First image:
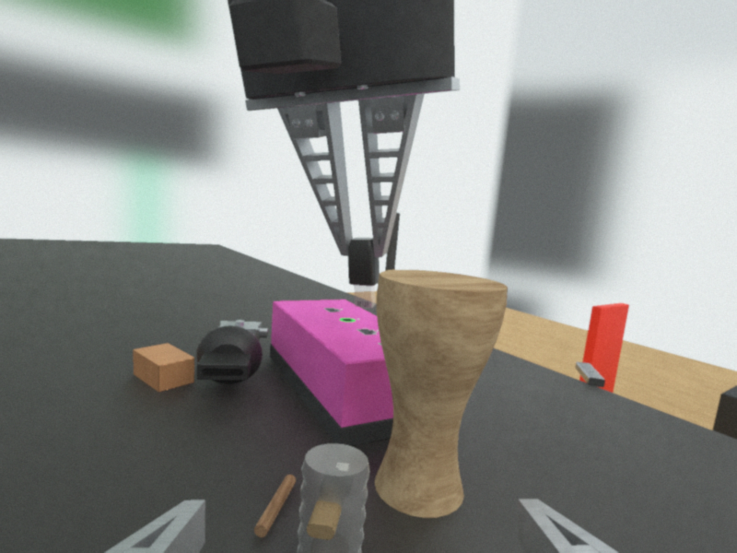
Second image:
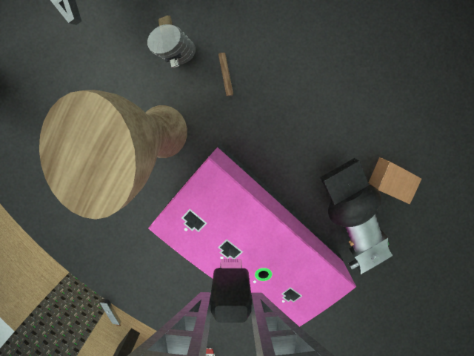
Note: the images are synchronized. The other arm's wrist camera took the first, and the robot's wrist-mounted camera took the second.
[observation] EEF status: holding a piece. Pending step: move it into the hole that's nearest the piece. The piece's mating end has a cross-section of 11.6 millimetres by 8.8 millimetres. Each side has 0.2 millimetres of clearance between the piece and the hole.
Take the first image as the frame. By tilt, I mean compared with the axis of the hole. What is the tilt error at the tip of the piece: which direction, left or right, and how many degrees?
Right, 6°

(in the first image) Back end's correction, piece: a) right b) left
a

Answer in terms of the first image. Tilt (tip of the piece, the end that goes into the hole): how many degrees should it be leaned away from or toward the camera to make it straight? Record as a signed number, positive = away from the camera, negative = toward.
-4°

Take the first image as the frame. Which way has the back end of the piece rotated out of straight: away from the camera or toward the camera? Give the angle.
Toward the camera, 4°

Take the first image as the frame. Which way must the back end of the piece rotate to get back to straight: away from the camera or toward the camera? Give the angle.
Away from the camera, 4°

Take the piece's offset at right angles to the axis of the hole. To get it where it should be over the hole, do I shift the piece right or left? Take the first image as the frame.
right
